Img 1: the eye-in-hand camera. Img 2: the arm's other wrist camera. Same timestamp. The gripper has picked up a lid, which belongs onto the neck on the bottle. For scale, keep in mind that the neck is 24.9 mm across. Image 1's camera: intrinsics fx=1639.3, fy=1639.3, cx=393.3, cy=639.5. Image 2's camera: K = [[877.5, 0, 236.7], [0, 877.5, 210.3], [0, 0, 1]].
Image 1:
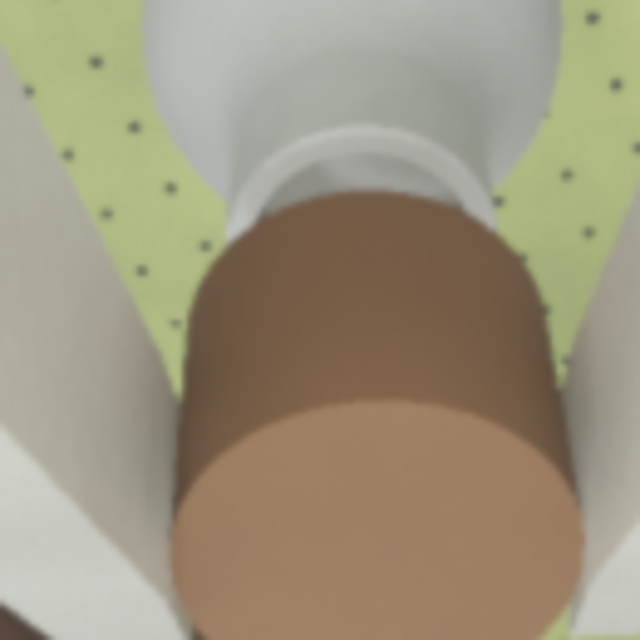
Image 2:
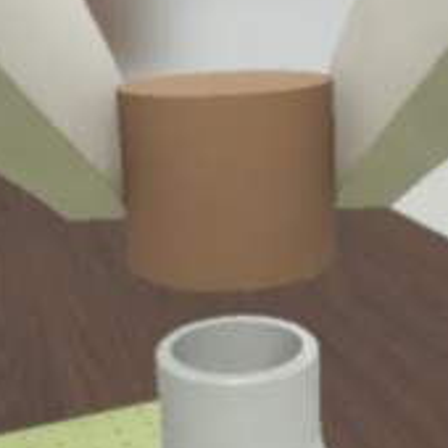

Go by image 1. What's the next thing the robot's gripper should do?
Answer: It's lined up and straight, so guide it straight on.
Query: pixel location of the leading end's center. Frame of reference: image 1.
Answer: [367, 347]
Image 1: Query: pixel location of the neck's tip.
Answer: [362, 253]
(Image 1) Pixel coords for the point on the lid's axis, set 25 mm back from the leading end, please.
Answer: [377, 552]
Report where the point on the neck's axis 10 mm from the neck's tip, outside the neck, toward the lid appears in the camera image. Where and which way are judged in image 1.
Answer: [365, 319]
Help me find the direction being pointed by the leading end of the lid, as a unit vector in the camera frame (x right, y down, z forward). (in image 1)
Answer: [-0.04, -0.73, 0.68]
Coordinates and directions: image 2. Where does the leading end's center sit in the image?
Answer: [232, 257]
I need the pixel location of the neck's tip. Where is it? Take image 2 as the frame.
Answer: [236, 345]
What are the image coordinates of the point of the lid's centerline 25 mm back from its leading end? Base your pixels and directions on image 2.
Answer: [224, 90]
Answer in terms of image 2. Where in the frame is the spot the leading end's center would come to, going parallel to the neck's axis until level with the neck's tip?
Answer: [236, 346]
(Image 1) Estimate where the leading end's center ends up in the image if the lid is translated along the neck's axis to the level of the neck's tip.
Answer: [362, 250]
